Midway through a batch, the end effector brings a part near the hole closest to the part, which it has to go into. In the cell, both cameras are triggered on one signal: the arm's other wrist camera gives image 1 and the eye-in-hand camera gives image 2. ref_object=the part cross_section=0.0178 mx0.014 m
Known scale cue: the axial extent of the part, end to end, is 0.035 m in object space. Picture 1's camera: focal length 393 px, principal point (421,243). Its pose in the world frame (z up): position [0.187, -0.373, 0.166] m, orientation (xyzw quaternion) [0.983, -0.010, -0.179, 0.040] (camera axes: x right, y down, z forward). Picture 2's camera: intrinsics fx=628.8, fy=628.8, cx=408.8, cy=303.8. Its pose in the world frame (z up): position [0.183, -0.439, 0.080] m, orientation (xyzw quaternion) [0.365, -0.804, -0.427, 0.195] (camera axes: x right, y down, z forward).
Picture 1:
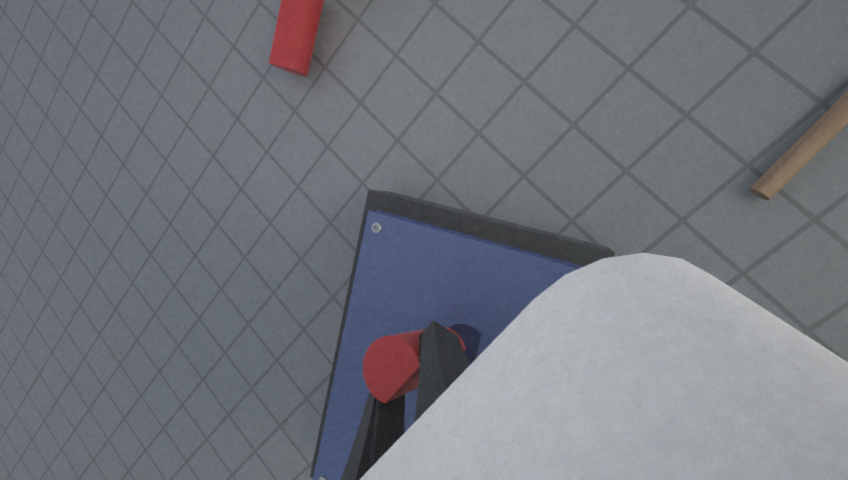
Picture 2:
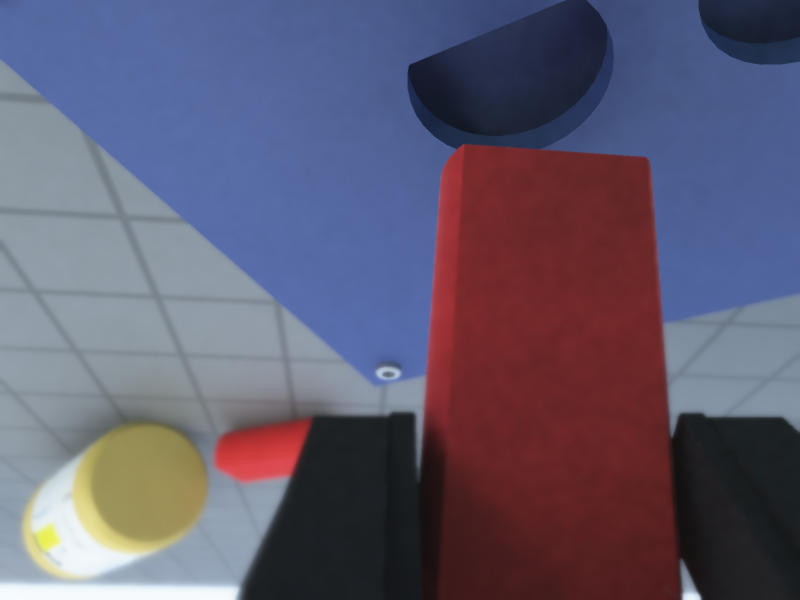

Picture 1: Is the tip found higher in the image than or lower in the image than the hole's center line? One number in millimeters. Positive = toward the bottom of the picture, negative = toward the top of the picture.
-0.7
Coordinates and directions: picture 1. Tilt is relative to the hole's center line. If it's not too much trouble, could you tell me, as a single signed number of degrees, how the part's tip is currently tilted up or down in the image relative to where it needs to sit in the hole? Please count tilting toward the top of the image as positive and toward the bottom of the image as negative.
-11.2°
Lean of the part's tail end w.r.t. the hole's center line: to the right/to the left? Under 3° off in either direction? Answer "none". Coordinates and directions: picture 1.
left
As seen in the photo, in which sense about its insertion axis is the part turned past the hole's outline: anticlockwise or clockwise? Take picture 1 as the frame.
clockwise
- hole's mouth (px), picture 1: (462,348)
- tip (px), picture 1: (442,352)
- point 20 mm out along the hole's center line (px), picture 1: (446,369)
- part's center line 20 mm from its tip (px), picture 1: (415,361)
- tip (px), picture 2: (542,185)
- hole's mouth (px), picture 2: (508,80)
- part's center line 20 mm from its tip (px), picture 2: (542,411)
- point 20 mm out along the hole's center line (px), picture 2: (534,257)
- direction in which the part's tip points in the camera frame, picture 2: [0.08, -0.92, 0.38]
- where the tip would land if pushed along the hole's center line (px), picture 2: (531,120)
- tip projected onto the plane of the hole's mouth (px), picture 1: (449,344)
